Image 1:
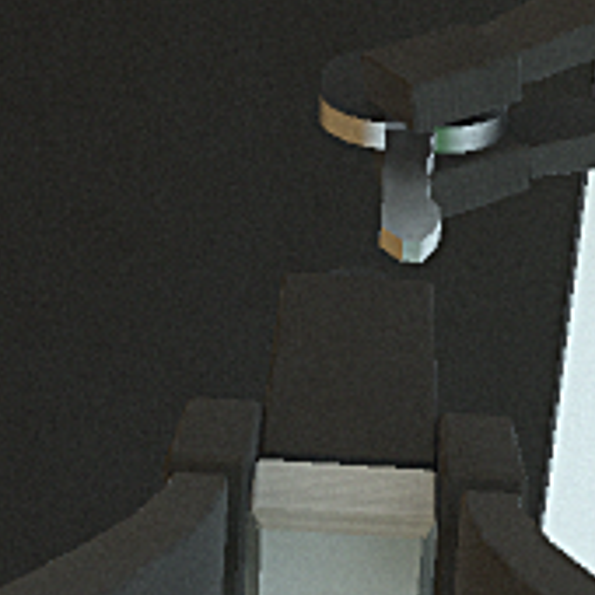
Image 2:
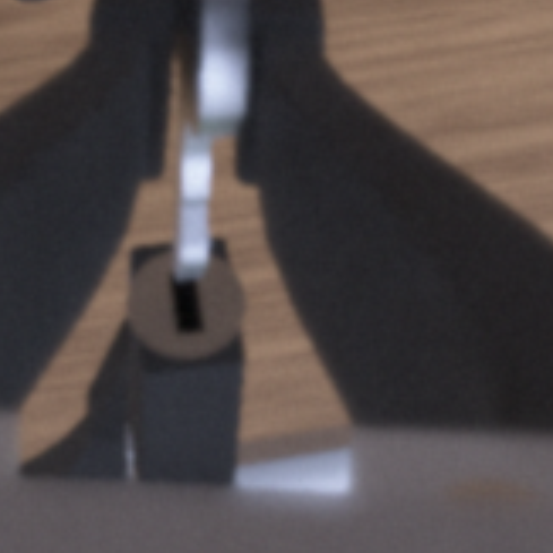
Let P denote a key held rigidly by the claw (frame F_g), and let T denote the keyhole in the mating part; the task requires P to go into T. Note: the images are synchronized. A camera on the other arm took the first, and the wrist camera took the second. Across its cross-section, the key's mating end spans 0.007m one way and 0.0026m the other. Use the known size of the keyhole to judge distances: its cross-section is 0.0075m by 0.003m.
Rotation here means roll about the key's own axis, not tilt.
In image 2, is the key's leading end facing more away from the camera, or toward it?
away
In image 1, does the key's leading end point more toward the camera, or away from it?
toward
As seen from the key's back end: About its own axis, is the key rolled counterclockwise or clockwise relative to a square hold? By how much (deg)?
counterclockwise, 10.2°
